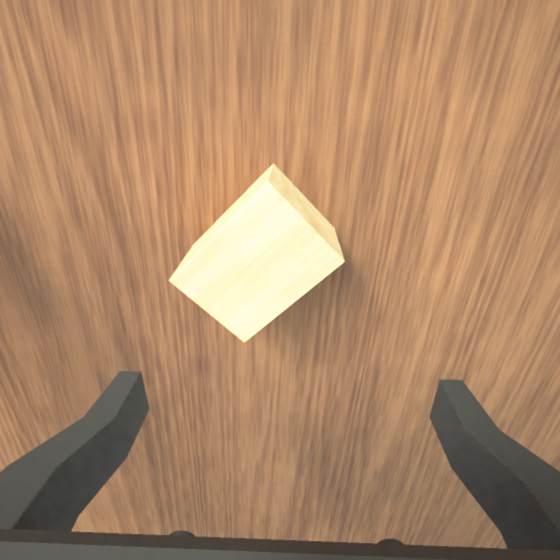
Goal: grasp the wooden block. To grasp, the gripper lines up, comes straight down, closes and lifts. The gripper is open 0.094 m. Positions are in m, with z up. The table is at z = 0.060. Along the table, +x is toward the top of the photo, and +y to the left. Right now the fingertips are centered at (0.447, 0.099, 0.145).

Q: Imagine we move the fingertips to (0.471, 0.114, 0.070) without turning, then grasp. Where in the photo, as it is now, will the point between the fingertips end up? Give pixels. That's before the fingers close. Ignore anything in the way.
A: (259, 242)

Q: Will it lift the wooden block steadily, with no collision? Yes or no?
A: Yes
